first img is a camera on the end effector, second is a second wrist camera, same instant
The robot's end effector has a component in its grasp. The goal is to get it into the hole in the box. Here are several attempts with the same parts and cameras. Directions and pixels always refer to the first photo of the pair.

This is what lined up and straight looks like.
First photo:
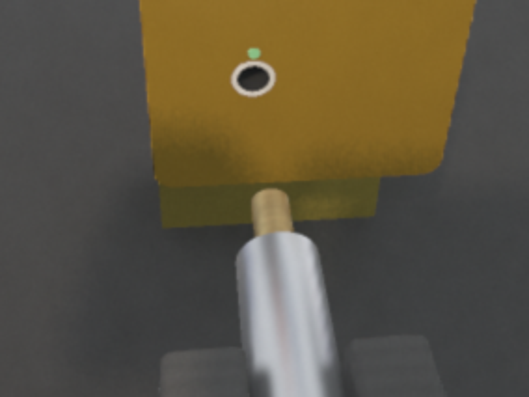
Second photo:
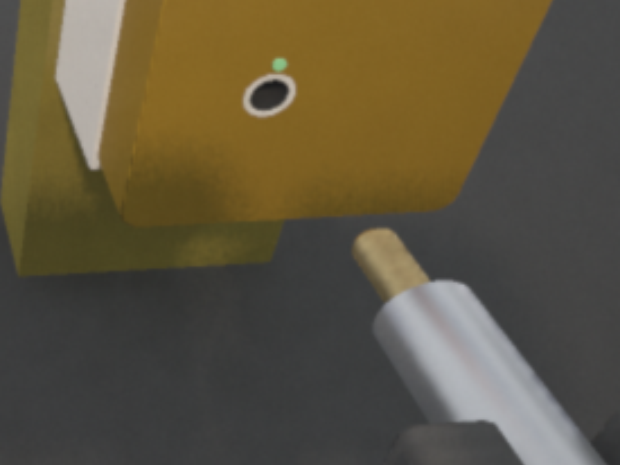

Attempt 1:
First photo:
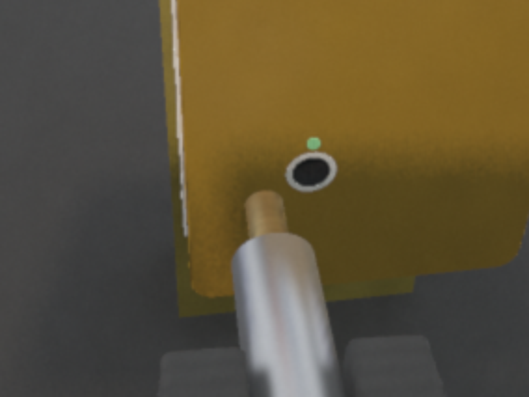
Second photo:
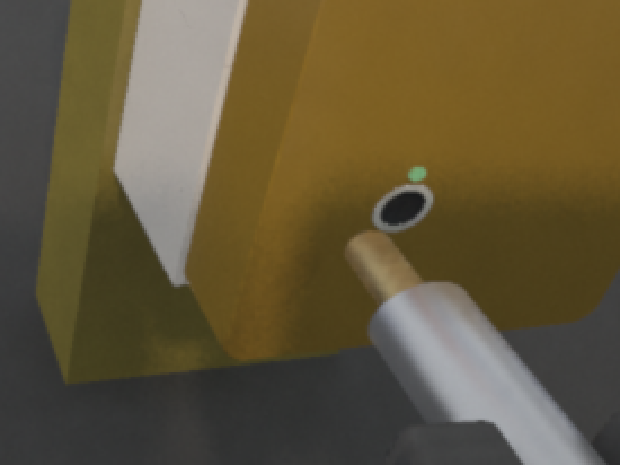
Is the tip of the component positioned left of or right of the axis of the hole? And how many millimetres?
left, 8.0 mm

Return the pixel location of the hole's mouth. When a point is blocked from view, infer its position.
(311, 171)

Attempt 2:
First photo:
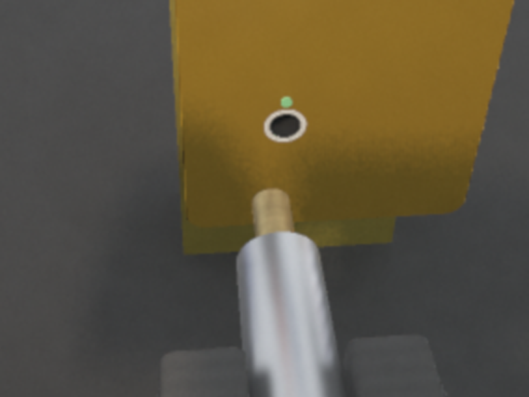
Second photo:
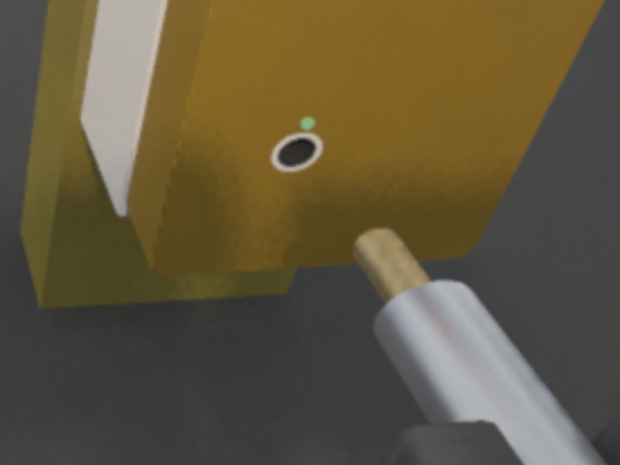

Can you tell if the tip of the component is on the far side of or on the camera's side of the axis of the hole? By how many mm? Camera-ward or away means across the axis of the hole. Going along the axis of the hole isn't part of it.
camera's side, 10.5 mm

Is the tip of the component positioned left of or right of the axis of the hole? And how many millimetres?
left, 4.3 mm

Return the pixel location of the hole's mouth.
(285, 125)

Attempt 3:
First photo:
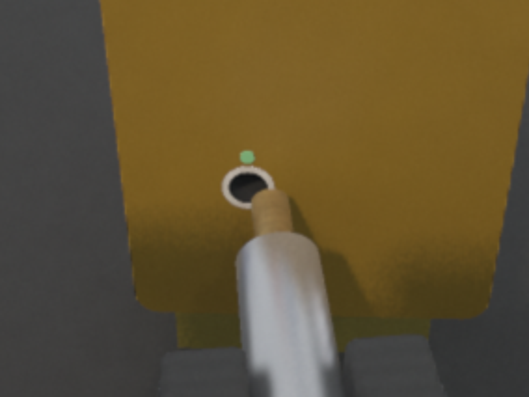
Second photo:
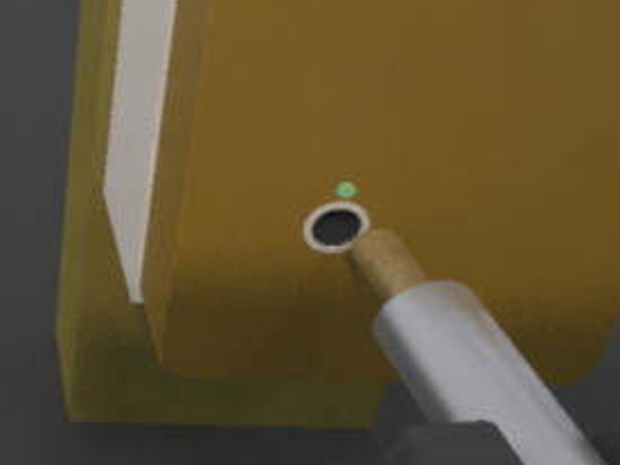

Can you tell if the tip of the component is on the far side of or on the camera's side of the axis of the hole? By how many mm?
camera's side, 0.2 mm

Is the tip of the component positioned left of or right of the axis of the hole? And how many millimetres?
right, 3.2 mm

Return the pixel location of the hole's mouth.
(248, 187)
